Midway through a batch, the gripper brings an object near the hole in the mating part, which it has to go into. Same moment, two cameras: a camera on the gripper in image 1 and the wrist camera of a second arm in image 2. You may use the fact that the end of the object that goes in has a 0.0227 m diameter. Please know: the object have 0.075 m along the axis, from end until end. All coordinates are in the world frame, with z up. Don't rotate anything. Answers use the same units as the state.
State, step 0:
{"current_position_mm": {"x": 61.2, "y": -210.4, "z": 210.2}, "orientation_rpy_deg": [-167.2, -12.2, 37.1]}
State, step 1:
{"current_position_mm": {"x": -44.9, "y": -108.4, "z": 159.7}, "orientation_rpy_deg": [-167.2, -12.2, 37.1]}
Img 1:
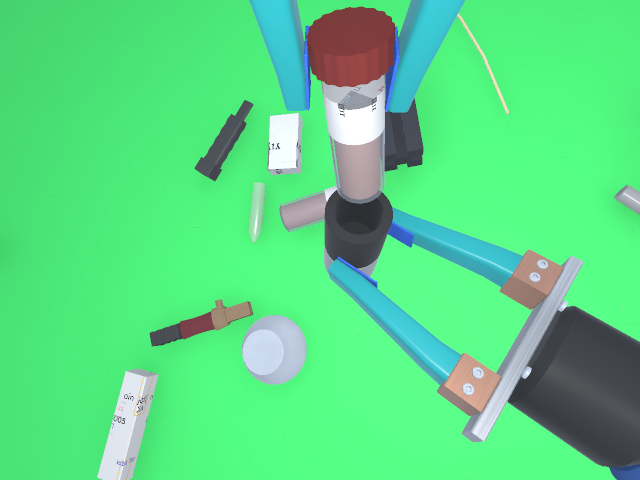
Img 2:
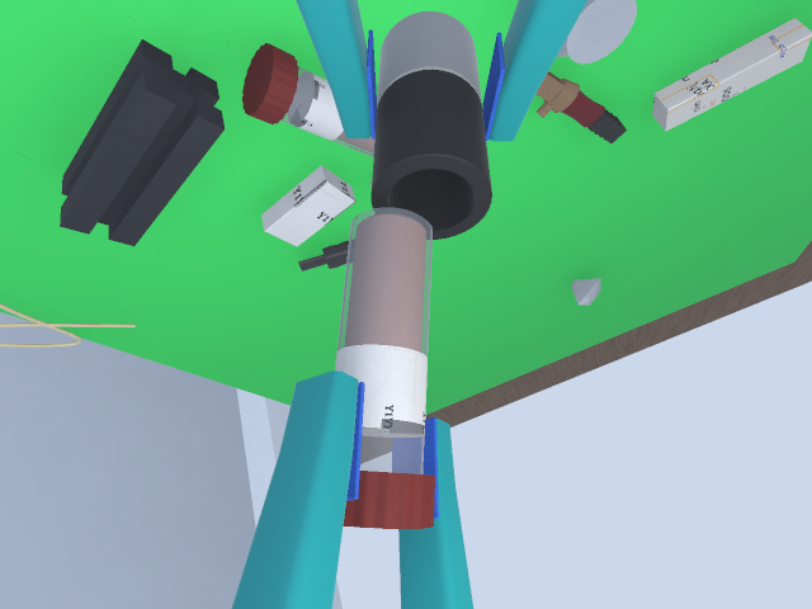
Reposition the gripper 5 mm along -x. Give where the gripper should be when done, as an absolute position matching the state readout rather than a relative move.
{"x": -49.9, "y": -108.4, "z": 159.7}
